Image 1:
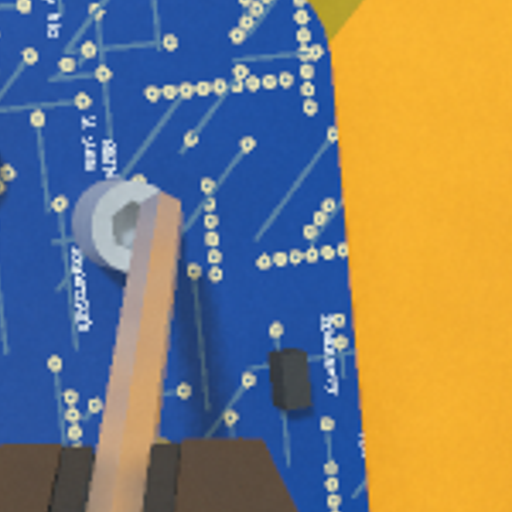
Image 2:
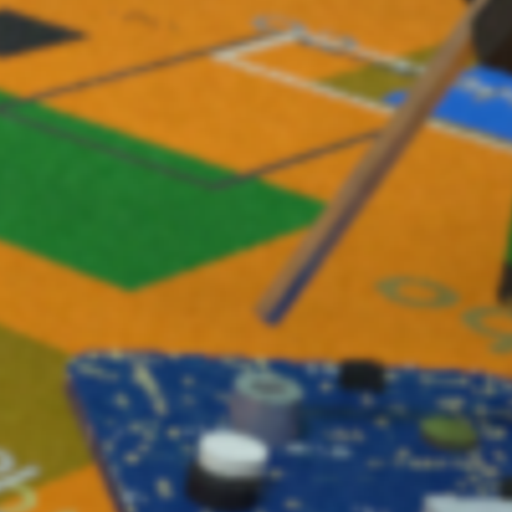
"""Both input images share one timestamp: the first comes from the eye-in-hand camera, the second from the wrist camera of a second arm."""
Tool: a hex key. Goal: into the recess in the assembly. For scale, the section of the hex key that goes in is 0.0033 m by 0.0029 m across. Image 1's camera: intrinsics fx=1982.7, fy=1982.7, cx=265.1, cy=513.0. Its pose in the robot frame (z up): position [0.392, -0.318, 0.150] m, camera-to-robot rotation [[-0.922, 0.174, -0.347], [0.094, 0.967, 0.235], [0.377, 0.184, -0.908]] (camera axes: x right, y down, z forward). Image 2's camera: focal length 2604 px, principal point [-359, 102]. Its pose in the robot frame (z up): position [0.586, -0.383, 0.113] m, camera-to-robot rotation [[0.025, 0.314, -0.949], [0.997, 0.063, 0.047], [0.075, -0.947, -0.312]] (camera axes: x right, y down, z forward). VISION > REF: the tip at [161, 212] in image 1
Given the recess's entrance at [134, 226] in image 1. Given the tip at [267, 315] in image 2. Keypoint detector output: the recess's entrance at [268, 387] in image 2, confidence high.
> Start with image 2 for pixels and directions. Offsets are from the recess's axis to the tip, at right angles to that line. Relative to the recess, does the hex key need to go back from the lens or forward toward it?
Back from the lens, 0.9 mm.
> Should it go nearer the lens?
No
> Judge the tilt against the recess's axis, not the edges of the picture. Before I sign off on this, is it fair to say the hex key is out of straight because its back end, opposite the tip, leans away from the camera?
No
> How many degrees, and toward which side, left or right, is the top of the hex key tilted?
20 degrees, right
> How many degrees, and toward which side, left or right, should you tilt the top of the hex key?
20 degrees, left
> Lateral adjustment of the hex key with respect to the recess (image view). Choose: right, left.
Right
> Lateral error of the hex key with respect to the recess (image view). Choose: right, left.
Left
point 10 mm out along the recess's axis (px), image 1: [179, 234]
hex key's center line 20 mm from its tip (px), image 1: [146, 319]
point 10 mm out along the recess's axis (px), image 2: [283, 296]
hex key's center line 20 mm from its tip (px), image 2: [365, 179]
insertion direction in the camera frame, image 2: [-0.07, 0.95, 0.31]
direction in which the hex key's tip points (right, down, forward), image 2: [-0.32, 0.70, 0.63]
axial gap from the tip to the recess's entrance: 8.0 mm
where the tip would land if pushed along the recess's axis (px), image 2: [255, 388]
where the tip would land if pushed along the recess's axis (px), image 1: [126, 207]
